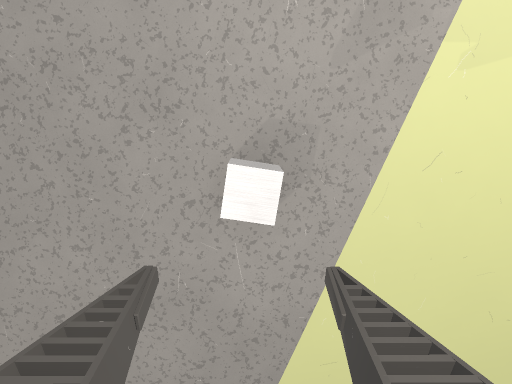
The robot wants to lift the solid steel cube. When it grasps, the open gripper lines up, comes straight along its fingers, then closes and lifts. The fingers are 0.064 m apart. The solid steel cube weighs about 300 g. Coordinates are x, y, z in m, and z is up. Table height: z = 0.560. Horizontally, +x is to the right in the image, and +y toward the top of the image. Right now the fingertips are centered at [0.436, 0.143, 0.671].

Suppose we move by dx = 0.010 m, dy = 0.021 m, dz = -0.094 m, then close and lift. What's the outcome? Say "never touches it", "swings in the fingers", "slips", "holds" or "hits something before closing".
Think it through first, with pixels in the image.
Open fingertips: [211, 179] and [310, 180]
Their height above the table: 0.018 m
Way in: clear.
The fingers overlap it by 0.018 m from their tips.
Width at the pads: 0.035 m
Once gripped, the pads press on it about 5° from head-on.
Weight: about 300 g
Center of mass: [251, 189]
The pads can hold that.
Answer: holds

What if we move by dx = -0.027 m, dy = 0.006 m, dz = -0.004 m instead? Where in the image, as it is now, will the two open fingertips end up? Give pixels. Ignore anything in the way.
[90, 253] and [255, 254]

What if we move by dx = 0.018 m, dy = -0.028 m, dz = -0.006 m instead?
[208, 328] and [361, 328]

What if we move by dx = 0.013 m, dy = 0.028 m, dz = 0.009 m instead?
[185, 208] and [373, 209]

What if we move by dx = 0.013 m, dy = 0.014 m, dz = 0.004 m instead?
[189, 241] and [364, 242]

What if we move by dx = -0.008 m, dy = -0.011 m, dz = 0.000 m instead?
[139, 299] and [303, 299]

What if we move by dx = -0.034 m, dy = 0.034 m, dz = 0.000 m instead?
[58, 185] and [236, 186]

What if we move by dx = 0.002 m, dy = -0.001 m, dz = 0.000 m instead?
[162, 274] and [329, 275]

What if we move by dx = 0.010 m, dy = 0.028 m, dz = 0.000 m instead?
[182, 202] and [356, 204]
